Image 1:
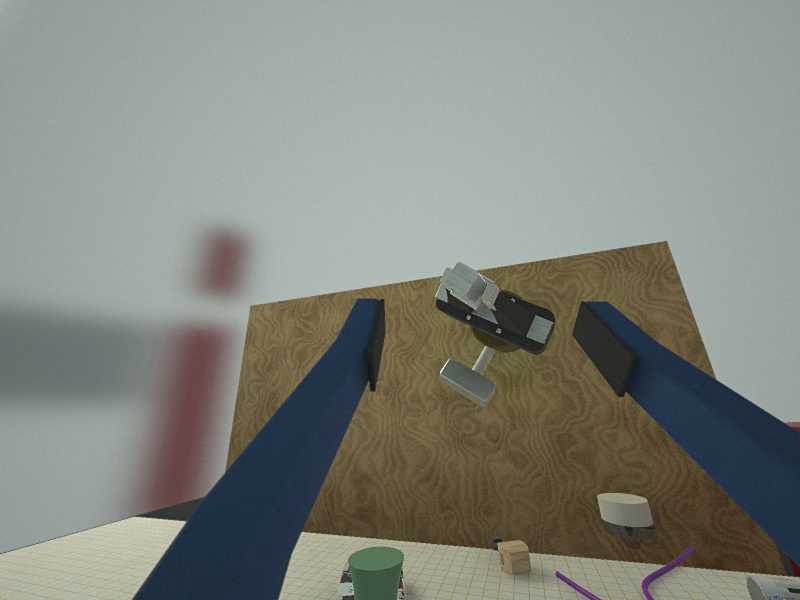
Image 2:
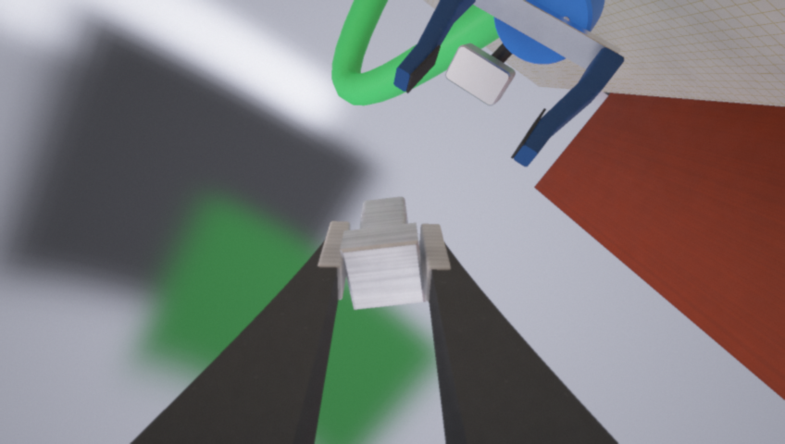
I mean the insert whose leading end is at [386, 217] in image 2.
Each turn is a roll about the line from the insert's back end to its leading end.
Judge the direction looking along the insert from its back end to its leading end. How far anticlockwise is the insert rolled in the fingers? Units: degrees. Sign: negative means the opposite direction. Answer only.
9
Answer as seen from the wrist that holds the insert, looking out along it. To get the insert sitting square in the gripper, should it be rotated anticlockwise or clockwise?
Clockwise
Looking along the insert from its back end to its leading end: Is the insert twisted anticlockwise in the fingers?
Yes
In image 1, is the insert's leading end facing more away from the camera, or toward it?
Toward
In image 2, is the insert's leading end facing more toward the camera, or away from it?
Away
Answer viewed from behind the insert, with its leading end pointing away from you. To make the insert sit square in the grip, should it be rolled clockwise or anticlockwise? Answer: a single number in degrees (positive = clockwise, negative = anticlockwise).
9
